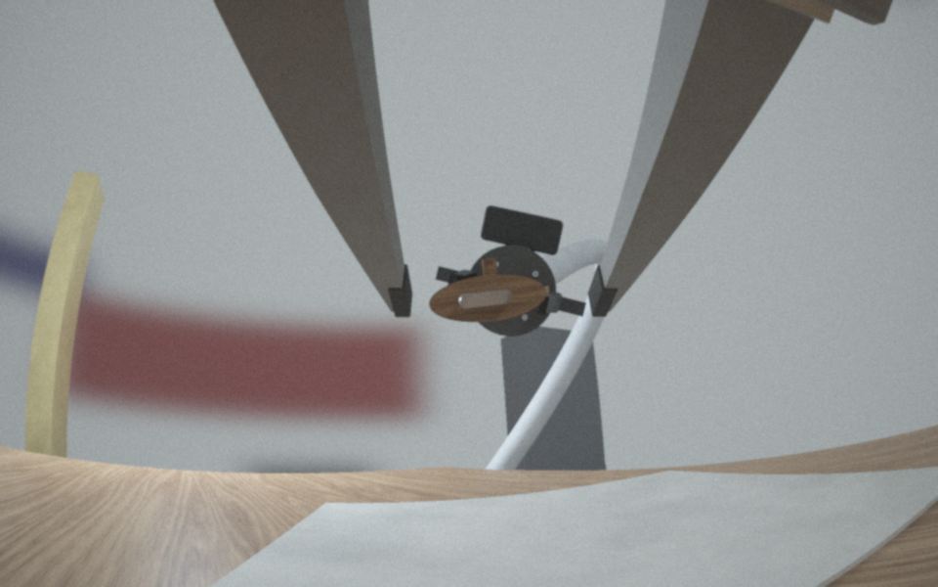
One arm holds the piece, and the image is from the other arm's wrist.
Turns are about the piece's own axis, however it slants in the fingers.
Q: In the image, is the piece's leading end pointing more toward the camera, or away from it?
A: Toward

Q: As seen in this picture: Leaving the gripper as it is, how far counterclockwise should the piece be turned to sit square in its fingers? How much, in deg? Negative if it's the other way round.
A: -20

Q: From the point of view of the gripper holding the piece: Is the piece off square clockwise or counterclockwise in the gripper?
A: Clockwise

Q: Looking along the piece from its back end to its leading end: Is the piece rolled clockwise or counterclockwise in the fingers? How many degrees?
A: 20° clockwise
